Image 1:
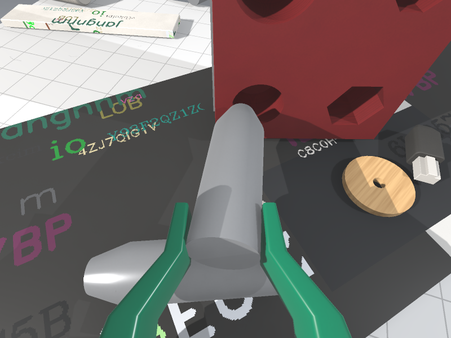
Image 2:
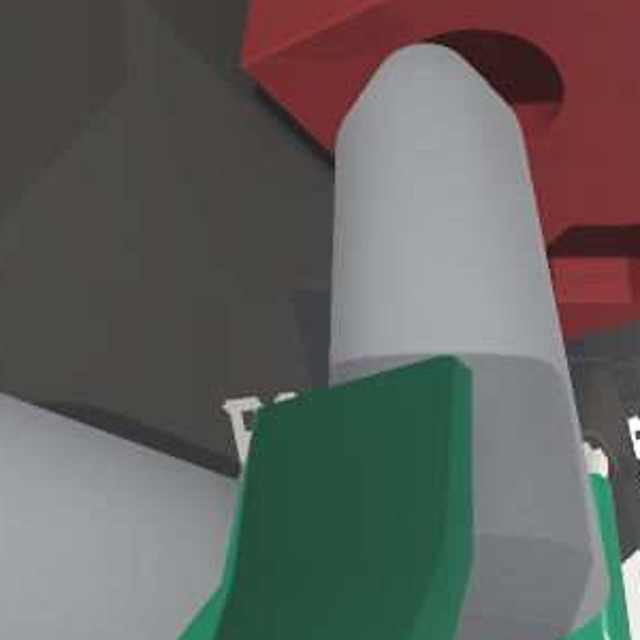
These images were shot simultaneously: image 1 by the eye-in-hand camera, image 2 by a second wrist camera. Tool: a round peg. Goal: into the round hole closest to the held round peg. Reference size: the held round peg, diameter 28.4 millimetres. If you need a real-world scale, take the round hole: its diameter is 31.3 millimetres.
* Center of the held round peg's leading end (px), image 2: [424, 87]

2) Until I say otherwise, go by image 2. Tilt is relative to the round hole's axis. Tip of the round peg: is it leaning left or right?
Left.

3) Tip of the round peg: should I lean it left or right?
Right.
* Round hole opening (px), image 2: [473, 99]
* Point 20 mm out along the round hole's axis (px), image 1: [260, 130]
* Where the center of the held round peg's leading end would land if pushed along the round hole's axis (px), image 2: [424, 70]

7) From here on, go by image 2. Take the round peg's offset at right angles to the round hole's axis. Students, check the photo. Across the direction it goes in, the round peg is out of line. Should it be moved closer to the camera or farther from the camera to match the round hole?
Farther
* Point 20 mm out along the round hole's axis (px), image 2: [476, 190]
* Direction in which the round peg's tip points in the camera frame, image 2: [-0.07, -0.72, 0.69]
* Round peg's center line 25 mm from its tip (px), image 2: [432, 188]
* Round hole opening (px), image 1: [257, 106]
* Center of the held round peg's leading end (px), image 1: [241, 115]
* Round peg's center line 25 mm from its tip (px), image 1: [237, 142]
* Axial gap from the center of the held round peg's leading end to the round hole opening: 3.9 mm
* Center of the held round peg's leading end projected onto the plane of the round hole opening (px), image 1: [240, 110]

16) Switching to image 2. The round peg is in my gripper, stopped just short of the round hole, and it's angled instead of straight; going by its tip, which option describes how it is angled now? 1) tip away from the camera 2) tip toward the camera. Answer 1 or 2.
1

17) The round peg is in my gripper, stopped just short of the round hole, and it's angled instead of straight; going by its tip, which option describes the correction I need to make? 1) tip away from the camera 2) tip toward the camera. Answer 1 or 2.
2
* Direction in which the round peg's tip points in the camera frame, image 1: [0.12, -0.74, 0.66]
